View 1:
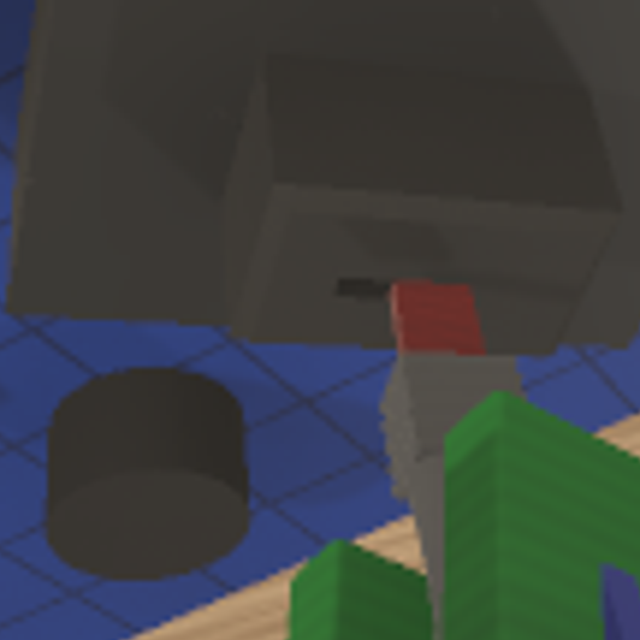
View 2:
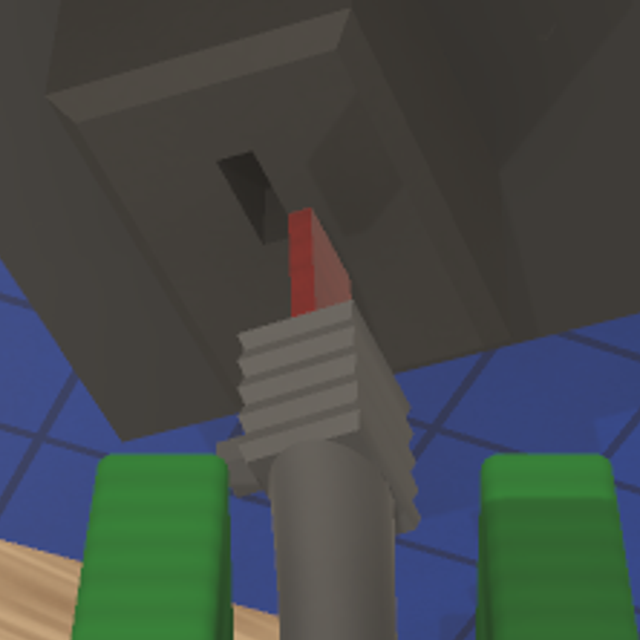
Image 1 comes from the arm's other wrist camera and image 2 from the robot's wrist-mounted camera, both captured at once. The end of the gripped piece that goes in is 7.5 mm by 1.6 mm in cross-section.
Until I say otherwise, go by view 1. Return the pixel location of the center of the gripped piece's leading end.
(429, 288)
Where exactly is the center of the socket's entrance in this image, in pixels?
(380, 290)
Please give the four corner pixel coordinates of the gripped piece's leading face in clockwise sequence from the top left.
(392, 280), (469, 284), (465, 296), (388, 292)
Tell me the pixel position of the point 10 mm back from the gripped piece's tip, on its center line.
(445, 371)
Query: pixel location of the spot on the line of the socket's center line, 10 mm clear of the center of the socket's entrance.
(393, 375)
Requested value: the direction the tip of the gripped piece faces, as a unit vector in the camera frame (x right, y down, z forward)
[-0.19, -0.65, 0.73]
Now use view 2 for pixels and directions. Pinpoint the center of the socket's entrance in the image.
(257, 198)
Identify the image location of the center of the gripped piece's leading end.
(319, 245)
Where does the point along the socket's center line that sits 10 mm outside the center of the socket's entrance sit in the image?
(252, 308)
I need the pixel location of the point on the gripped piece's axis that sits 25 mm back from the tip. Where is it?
(334, 547)
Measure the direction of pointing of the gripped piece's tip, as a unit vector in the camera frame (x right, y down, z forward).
[-0.05, -0.58, 0.81]
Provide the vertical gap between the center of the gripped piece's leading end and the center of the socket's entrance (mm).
2 mm
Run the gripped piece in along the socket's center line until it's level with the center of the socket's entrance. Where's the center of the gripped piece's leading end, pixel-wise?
(319, 222)
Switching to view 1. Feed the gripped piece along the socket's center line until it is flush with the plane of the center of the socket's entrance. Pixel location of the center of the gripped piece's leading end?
(426, 270)
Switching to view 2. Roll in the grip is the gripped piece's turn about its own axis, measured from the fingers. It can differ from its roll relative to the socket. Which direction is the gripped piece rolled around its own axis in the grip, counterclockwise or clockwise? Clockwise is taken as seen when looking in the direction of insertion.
counterclockwise
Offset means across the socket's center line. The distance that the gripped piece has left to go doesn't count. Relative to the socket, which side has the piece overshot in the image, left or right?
Right
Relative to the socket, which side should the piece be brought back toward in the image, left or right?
Left
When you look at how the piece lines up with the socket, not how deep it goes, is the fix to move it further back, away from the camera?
No
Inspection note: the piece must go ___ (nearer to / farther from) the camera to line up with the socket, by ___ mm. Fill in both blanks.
Nearer to, 2 mm
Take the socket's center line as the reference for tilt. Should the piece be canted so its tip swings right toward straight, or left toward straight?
Right
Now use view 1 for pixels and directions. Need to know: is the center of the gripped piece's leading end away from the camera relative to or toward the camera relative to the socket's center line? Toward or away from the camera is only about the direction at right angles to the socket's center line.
toward
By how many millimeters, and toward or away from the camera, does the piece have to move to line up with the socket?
2 mm away from the camera.
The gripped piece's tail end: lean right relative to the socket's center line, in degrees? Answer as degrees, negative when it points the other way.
1
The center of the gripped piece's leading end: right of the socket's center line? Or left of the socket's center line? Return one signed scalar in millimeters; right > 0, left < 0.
4
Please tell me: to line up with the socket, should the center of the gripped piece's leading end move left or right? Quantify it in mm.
left, 4 mm
